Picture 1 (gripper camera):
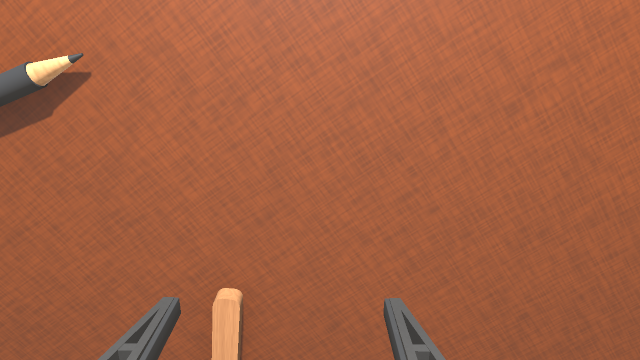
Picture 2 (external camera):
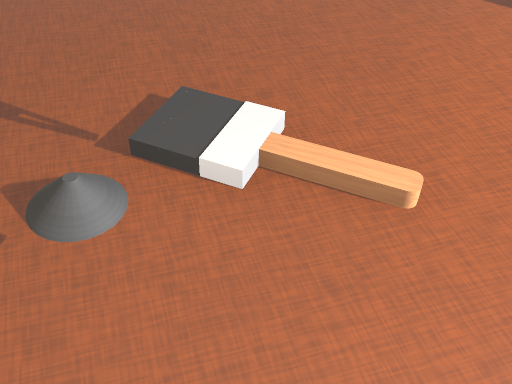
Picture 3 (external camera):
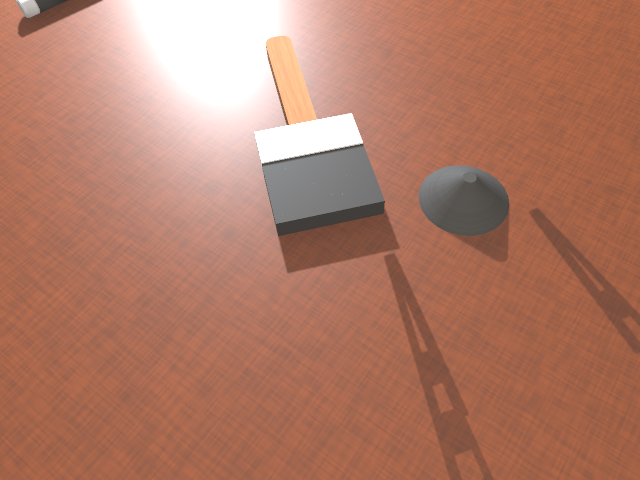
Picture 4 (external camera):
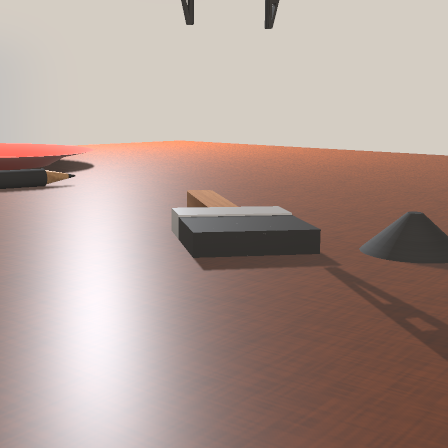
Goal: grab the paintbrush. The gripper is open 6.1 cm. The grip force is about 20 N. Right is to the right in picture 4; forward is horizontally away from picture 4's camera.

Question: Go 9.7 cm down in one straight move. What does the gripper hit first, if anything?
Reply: Nothing
